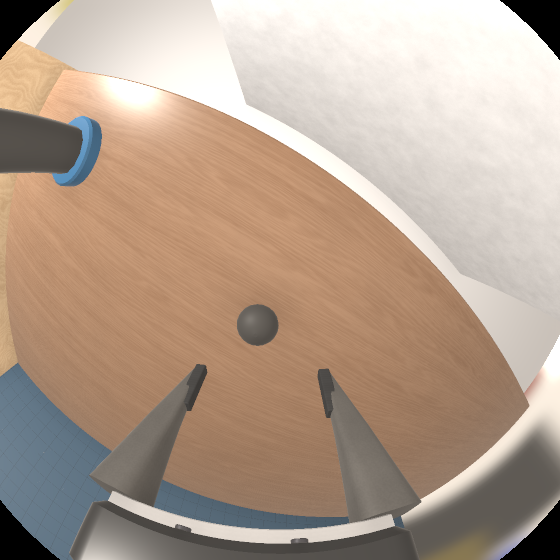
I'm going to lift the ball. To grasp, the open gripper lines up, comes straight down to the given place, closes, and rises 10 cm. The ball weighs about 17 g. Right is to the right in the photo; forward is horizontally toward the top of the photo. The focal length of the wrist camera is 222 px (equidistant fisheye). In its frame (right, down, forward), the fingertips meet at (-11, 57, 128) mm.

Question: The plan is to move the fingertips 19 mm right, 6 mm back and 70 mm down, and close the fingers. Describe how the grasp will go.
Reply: A finger hits the ball on the way in.

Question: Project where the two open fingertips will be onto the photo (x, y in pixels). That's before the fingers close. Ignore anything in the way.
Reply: (249, 327) and (325, 328)

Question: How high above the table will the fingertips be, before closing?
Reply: 21 mm

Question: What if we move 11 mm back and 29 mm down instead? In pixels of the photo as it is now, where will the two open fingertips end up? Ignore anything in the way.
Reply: (220, 356) and (311, 359)

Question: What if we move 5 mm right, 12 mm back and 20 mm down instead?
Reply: (223, 365) and (318, 367)

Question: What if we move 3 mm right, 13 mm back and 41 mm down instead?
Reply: (227, 350) and (313, 353)
